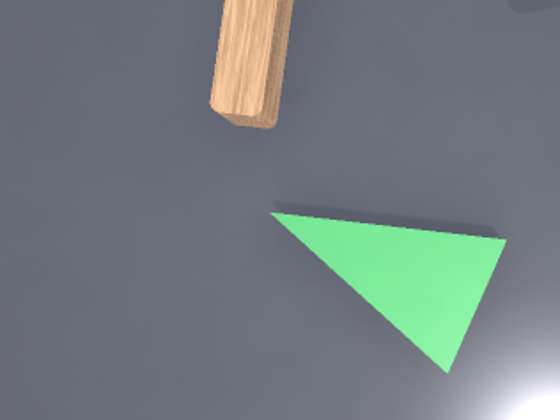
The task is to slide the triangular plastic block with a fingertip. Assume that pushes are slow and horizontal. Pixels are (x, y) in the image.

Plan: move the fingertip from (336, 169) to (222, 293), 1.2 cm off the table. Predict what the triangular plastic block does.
It slides, and turns counterclockwise by about 15° (seen from above).
